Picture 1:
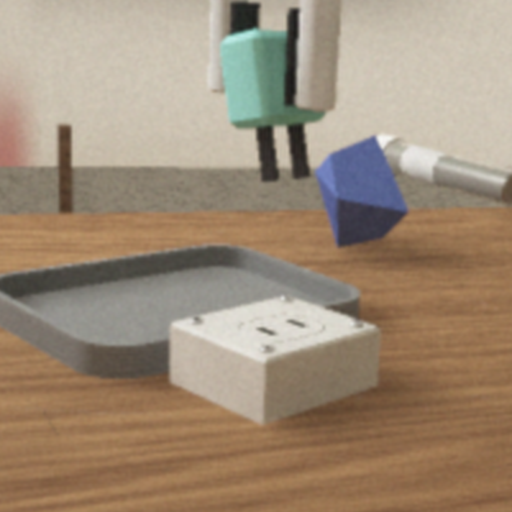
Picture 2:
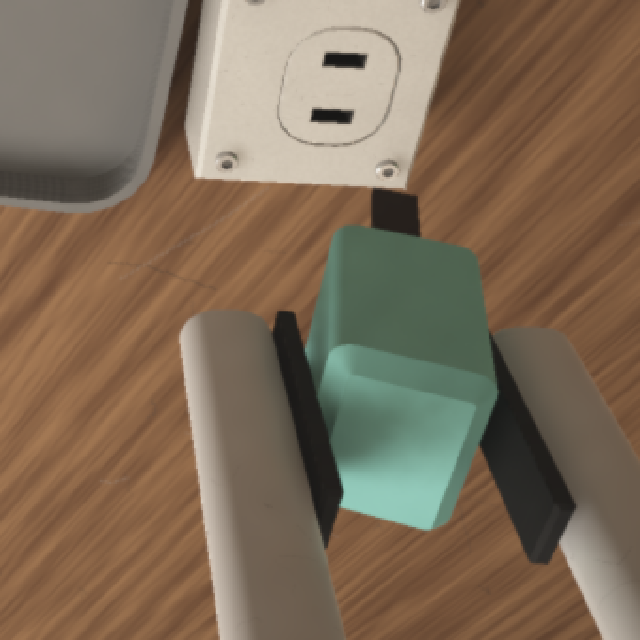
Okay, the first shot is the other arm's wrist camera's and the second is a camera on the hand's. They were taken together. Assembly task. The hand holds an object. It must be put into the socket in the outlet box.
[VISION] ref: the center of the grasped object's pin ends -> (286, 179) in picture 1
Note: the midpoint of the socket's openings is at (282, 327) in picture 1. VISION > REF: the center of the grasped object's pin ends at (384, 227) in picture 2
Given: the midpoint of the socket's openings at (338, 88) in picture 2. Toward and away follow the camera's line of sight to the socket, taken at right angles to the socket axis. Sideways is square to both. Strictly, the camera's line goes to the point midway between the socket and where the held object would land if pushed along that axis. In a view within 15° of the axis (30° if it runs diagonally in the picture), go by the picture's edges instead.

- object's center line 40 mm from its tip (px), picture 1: (269, 45)
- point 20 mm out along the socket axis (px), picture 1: (284, 264)
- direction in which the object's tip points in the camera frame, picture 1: [0.11, 0.99, 0.10]
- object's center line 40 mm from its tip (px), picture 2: (390, 432)
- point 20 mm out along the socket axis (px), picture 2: (365, 149)
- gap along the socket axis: 45.1 mm
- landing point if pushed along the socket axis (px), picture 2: (319, 73)
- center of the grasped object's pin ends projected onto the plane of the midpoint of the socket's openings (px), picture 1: (280, 321)
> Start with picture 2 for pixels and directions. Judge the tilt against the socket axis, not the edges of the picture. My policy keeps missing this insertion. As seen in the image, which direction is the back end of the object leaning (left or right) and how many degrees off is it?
Left, 12 degrees
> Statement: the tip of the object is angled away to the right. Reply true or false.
true
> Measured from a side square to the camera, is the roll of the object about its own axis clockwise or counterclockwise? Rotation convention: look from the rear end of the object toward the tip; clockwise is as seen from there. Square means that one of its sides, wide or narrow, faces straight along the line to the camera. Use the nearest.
clockwise
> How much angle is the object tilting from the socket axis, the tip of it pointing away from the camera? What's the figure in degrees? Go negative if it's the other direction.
+8
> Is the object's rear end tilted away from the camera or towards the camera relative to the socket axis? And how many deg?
towards, 8°
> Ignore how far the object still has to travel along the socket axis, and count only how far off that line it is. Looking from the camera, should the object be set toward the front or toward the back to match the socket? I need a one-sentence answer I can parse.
It should be set toward the back.
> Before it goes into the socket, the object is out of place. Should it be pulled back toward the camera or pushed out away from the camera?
Pushed out
